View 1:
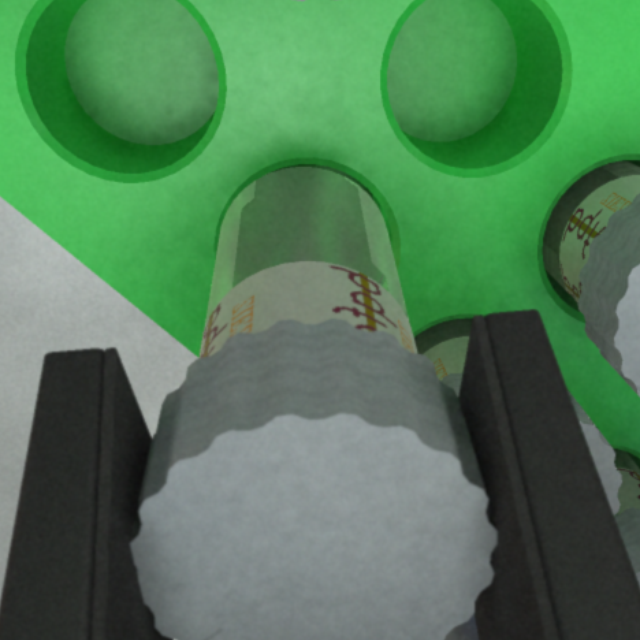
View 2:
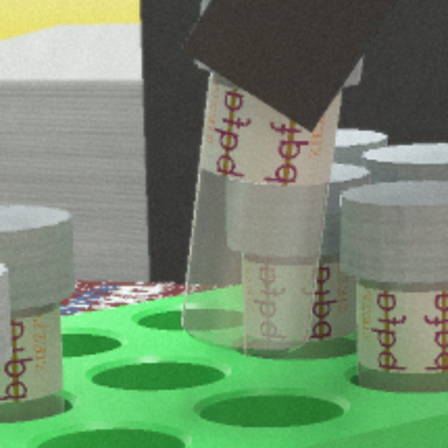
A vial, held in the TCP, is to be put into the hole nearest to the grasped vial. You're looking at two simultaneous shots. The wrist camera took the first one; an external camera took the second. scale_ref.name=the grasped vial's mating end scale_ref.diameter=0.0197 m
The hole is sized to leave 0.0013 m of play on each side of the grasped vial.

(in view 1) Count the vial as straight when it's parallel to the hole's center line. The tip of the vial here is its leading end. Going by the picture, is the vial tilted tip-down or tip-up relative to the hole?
tip-up

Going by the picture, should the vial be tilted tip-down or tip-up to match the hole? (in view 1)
tip-down

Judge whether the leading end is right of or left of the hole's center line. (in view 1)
Left

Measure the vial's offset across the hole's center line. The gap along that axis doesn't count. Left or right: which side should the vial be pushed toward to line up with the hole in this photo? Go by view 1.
right

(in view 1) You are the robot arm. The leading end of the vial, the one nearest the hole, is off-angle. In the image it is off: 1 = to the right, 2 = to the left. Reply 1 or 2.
1

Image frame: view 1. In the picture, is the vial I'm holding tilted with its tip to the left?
No

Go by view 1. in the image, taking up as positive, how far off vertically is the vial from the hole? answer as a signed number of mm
+3.9 mm

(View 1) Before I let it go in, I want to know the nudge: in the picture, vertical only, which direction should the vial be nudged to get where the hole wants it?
Down
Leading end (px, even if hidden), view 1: (304, 245)
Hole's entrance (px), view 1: (308, 251)
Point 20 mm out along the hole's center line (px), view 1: (316, 299)
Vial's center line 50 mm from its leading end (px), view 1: (315, 530)
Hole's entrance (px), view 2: (271, 406)
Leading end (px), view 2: (244, 336)
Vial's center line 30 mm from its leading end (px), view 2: (267, 146)
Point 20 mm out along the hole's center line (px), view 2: (268, 280)
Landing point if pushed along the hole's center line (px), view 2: (245, 408)
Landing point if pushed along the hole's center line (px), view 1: (301, 222)
